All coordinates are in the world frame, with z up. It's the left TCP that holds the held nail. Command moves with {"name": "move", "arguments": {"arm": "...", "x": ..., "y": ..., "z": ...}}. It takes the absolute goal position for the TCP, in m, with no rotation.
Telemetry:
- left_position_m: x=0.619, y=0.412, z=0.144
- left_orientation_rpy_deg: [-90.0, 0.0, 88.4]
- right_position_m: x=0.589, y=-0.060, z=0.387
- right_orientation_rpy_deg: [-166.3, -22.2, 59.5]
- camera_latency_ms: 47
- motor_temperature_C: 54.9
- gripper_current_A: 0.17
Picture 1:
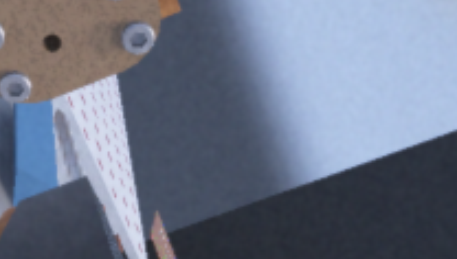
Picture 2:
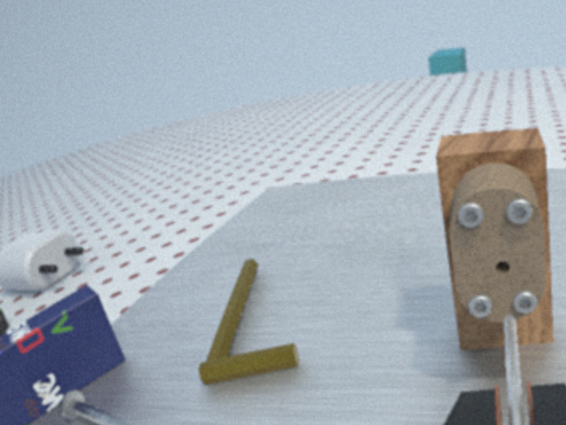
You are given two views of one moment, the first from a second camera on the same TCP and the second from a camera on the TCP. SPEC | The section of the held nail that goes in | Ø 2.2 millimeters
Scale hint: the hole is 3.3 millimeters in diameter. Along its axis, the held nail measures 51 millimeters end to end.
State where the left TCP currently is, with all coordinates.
x=0.619, y=0.412, z=0.144

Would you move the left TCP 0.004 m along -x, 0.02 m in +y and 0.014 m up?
{"name": "move", "arguments": {"arm": "left", "x": 0.615, "y": 0.432, "z": 0.158}}
